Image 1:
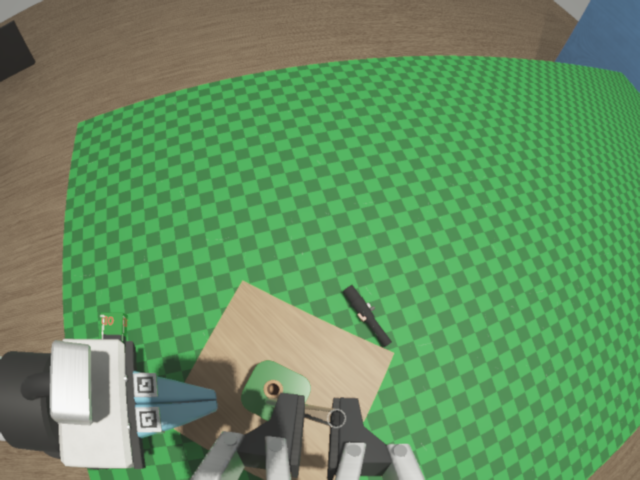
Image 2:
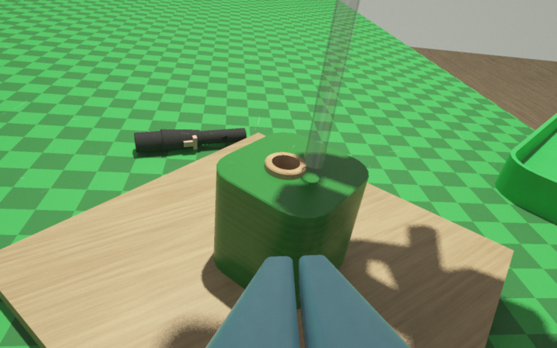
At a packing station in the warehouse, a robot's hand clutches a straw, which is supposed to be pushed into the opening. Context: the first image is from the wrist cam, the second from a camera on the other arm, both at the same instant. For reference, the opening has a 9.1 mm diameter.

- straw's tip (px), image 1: [270, 401]
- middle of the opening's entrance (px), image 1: [273, 389]
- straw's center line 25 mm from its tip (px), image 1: [276, 403]
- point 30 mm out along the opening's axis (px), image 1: [270, 389]
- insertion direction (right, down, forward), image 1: [-0.06, 0.43, 0.90]
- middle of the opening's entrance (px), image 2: [286, 162]
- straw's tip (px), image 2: [313, 165]
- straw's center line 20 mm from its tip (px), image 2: [326, 100]
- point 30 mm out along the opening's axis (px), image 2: [300, 68]
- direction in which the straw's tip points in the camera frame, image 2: [-0.17, 0.93, 0.34]
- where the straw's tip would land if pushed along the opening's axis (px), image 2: [311, 170]
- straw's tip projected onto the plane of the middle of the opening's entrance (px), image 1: [270, 401]
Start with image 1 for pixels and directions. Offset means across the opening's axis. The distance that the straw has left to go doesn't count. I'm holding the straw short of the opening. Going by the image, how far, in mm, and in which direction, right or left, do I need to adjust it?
1.7 mm, right
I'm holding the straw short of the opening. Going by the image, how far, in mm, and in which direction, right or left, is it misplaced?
1.7 mm, left
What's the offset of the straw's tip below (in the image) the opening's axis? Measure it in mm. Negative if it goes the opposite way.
8.6
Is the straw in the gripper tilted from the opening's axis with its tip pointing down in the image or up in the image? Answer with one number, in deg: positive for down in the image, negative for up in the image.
-0.5
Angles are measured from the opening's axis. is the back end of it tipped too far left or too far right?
right
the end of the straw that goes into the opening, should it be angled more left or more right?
right
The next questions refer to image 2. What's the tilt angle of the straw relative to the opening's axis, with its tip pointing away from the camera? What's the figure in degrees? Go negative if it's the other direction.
-12.9
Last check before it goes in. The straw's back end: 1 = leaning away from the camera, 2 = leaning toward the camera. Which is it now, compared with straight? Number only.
1
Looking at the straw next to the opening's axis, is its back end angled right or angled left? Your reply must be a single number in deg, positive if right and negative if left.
1.4
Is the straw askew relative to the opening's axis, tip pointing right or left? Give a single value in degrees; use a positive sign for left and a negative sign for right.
1.4
